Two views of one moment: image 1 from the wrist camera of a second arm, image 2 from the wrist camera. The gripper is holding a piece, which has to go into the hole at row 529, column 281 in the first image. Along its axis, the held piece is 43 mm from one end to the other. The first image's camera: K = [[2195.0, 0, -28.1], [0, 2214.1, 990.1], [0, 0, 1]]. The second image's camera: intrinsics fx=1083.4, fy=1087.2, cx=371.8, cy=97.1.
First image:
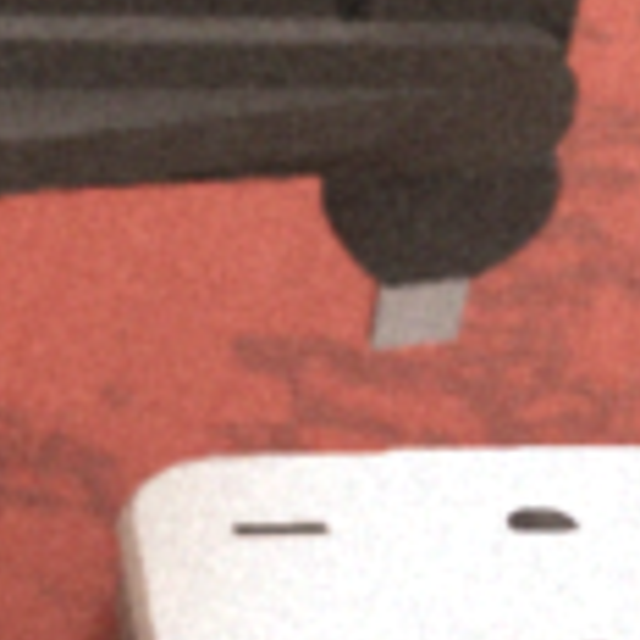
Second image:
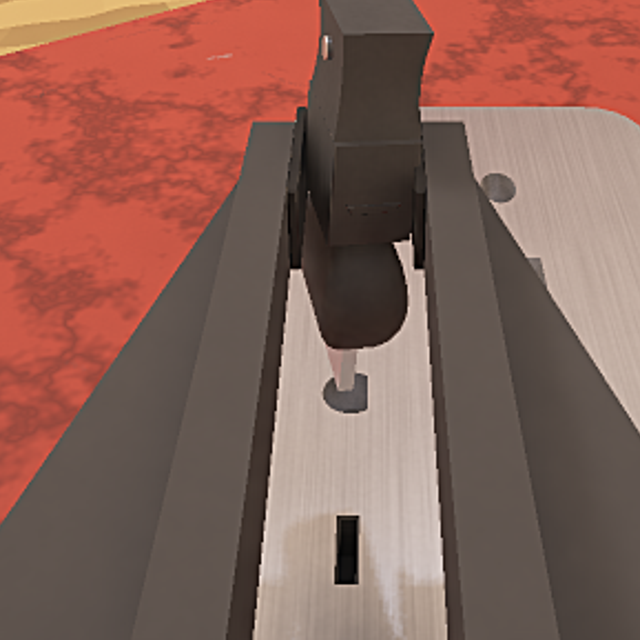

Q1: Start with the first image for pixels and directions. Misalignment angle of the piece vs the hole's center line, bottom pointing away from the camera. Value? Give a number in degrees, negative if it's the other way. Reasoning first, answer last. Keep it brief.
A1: If it were straight, the piece would be seen about 64° from end-on
It's seen about 60° from end-on
Its tail end leans 64 - 60 = 4° nearer to the camera, so its bottom points further from the camera
Answer: 4

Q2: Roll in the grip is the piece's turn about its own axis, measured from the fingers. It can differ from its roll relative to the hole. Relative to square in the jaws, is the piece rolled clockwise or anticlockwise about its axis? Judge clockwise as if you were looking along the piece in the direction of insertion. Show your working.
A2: Across its bottom, its midline runs from (369, 345) to (451, 334)
Square in the fingers, that would run from (366, 340) to (454, 340)
So it's rolled about 13° anticlockwise
Answer: anticlockwise

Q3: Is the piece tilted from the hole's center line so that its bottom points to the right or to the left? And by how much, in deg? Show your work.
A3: Bottom at (410, 340)
20 mm back along its center line: (453, 114)
If it were straight, that would be at (443, 105)
The difference has a component of 10.9 px to the right
At about 12.68 px/mm, that's 10.9 / 12.68 = 0.9 mm
Its tail end leans asin(0.9 / 20) = 3° that way, so its bottom points to the left
Answer: left, 3 degrees

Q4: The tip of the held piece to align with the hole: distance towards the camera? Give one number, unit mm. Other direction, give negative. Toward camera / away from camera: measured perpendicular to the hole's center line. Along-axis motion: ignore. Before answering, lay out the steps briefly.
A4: The first image: bottom at (410, 340), hole at (281, 529)
The second image: bottom at (338, 366), hole at (347, 549)
Let g be the gap along the axis, d the offset away from the first image's camera, and s the offset to the right in the first image
s ≈ 9.3 mm
In the first image it looks 16.7 mm out along the axis: 0.86 g + 0.51 d - 0.01 s = 16.7
In the second image it looks -0.7 mm across the axis (right is positive): -0.97 d + 0.25 s = -0.7
Solving: g = 17.7 mm, d = 3.1 mm
Answer: 3.1

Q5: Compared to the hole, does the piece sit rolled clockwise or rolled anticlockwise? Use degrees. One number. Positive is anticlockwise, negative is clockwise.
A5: 13

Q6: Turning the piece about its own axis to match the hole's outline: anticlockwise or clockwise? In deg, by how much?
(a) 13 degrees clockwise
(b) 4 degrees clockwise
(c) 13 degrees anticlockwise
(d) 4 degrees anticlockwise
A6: a
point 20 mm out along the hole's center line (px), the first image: (302, 321)
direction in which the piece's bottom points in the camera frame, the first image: [-0.02, 0.67, 0.74]
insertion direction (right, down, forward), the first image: [0.00, 0.74, 0.68]
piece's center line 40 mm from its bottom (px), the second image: (370, 37)
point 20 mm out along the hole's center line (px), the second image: (345, 415)
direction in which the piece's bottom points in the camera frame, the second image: [-0.09, 0.88, 0.46]
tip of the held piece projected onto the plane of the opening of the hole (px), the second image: (340, 479)
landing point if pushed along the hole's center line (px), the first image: (385, 521)

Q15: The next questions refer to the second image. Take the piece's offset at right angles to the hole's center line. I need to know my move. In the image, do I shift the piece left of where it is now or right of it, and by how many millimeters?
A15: Right of it, 0.6 mm
